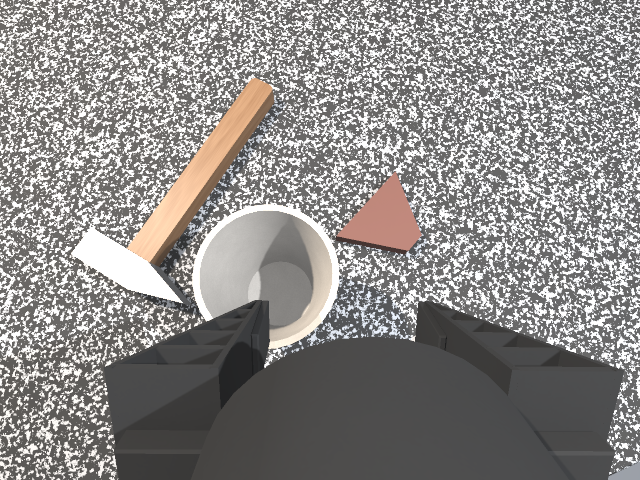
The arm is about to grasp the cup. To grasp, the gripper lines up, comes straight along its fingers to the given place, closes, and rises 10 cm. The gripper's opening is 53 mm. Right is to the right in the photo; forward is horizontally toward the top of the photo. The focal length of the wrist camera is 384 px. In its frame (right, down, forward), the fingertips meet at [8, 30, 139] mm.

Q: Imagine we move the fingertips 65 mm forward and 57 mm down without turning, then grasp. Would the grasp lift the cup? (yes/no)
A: no

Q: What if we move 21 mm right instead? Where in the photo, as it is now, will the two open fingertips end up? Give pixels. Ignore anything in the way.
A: [327, 321] and [473, 322]

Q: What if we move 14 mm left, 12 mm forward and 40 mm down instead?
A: [249, 299] and [362, 300]

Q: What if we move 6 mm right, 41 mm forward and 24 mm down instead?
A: [291, 231] and [408, 232]

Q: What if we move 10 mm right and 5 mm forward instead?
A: [297, 308] and [443, 309]
